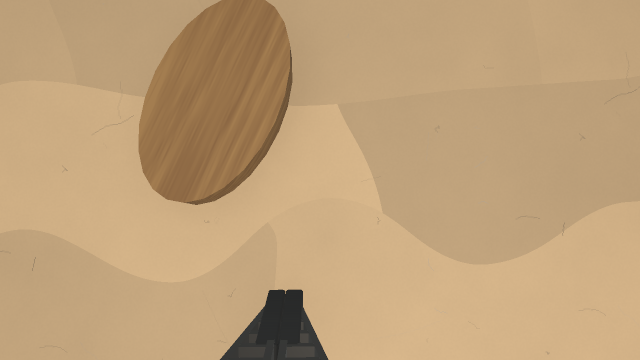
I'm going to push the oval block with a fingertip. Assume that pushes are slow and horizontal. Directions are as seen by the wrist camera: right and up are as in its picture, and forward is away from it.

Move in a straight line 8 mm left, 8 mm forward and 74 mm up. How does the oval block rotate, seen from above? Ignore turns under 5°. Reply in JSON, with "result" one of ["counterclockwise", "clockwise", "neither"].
{"result": "counterclockwise"}

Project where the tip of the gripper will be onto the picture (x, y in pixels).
(263, 88)

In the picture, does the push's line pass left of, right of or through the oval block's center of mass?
Right of it
